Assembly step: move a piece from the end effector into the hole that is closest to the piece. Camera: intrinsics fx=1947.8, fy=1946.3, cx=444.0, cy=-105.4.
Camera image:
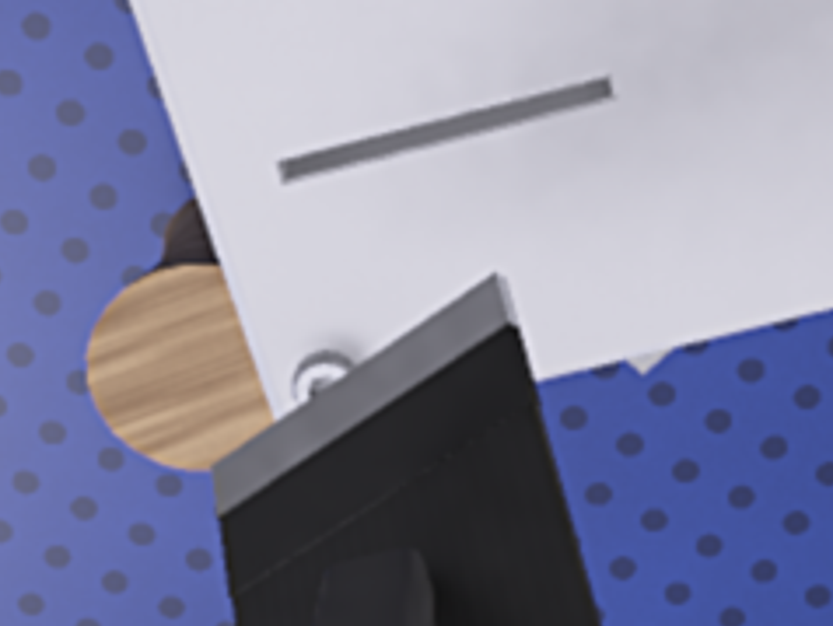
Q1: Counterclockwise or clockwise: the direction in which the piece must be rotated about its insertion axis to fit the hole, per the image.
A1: clockwise
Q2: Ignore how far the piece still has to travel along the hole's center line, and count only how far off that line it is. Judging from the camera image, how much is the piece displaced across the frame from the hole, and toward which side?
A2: 5.8 mm toward the left
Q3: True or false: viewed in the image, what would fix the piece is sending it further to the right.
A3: True
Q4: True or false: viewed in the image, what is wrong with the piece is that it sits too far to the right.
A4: False
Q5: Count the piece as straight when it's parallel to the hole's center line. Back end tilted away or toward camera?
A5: away
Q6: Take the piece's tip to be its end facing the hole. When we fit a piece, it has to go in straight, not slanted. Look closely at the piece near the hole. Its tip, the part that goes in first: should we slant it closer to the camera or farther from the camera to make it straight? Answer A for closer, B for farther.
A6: B
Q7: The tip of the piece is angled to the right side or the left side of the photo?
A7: It is angled to the left side.
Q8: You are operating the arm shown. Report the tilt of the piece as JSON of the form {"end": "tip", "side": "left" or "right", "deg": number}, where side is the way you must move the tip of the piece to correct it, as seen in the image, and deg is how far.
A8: {"end": "tip", "side": "right", "deg": 12.9}
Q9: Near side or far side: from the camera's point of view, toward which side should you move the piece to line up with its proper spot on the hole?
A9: Near side
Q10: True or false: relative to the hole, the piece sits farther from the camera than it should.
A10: True
